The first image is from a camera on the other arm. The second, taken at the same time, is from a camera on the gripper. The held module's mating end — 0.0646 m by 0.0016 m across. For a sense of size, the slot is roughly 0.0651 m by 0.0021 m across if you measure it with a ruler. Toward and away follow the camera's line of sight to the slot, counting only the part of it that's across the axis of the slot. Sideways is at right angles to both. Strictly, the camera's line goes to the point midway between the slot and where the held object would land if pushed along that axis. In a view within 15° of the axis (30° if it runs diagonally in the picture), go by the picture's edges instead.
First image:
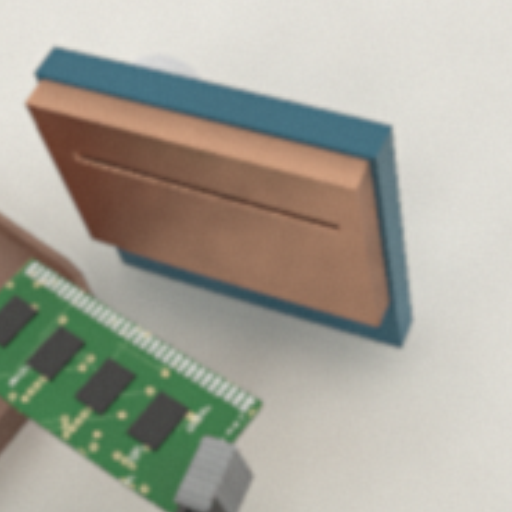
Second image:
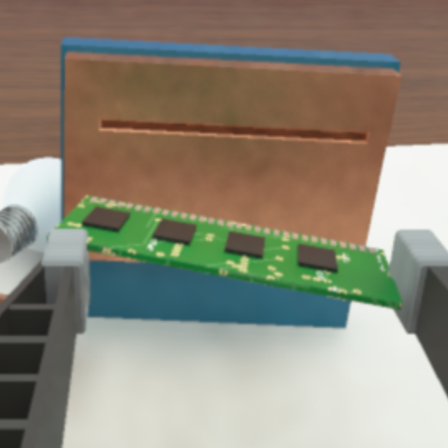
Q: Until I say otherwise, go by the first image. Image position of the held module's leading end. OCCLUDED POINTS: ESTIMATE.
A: [140, 328]
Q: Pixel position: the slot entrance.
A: [198, 190]
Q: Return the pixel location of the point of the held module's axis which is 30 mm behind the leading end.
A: [48, 430]
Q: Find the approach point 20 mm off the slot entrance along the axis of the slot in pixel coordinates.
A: [156, 265]
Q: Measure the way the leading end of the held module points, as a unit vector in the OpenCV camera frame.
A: [0.47, -0.63, 0.62]
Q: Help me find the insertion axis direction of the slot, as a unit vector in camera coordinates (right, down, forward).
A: [0.30, -0.77, 0.56]
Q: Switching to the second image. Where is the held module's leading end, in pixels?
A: [231, 225]
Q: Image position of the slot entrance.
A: [234, 131]
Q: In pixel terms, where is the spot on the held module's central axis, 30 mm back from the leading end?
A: [218, 272]
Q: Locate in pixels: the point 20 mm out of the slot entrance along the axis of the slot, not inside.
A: [243, 159]
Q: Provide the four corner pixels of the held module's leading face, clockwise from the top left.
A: [92, 196], [377, 248], [376, 255], [91, 203]
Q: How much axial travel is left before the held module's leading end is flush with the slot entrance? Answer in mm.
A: 29 mm
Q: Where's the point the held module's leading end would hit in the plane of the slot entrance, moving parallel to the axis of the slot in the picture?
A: [219, 175]
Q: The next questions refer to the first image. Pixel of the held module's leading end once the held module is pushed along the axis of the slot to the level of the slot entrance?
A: [200, 219]
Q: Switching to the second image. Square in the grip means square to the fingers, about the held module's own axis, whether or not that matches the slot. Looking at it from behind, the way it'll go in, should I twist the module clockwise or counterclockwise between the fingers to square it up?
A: counterclockwise
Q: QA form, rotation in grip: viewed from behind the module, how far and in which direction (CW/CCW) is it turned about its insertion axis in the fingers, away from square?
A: 8° CW
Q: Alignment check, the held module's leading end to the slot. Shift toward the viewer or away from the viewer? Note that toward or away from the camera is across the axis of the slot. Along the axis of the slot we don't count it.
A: toward
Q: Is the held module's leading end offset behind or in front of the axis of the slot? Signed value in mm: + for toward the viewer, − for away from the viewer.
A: -10
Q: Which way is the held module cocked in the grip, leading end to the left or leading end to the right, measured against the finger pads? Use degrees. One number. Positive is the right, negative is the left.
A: 10
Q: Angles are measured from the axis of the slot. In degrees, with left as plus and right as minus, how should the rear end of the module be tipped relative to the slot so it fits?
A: -7°
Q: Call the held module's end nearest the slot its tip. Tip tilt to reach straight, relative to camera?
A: 11° toward the camera.
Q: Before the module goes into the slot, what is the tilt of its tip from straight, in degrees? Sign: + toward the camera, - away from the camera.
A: -11°
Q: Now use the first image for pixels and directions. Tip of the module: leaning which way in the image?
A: Right
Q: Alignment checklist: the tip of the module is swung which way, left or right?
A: right
